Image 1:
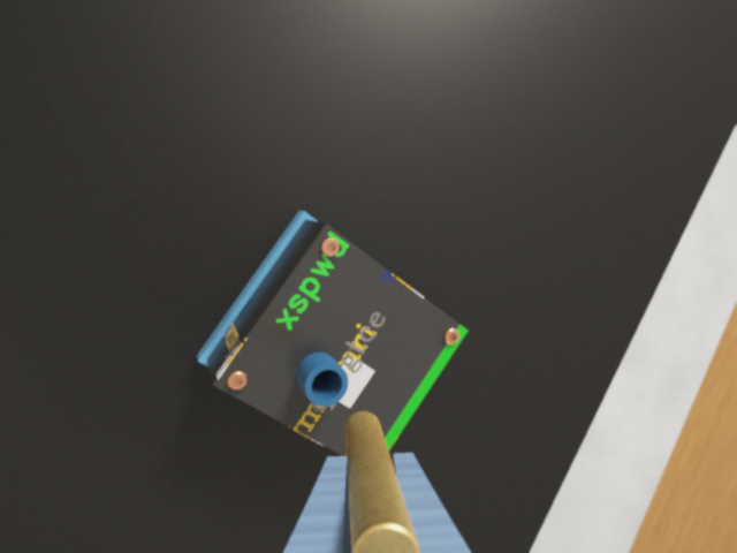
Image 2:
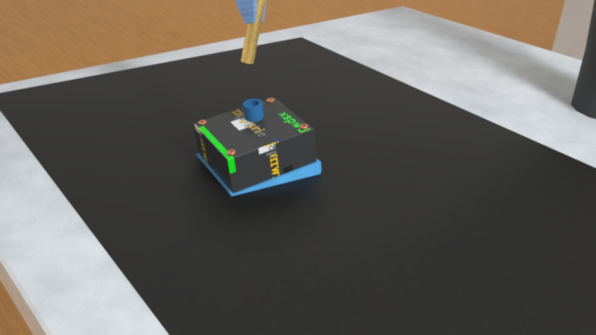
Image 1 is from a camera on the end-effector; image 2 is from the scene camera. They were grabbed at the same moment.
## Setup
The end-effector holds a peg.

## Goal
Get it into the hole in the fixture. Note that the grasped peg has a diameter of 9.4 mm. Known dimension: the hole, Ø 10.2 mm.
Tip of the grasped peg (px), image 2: (247, 62)
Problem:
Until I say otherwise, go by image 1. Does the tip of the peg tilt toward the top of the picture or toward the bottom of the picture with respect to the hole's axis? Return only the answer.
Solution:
Down
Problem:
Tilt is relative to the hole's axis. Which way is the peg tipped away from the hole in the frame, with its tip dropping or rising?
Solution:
dropping
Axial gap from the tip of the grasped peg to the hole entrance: 33.1 mm
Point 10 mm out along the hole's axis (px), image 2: (250, 91)
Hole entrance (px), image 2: (252, 103)
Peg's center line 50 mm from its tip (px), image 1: (377, 510)
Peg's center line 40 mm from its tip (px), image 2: (257, 6)
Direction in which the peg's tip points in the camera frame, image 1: [-0.06, 0.03, 1.00]
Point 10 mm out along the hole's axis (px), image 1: (336, 396)
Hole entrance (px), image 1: (327, 385)
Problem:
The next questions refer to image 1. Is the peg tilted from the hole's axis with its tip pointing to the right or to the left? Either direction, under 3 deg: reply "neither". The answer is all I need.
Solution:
Right
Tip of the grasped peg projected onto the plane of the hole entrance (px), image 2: (252, 103)
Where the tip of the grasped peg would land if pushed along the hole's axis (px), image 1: (327, 384)
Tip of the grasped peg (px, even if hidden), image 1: (362, 428)
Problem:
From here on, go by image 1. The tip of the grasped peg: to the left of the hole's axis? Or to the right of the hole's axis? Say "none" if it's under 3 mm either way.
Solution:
none
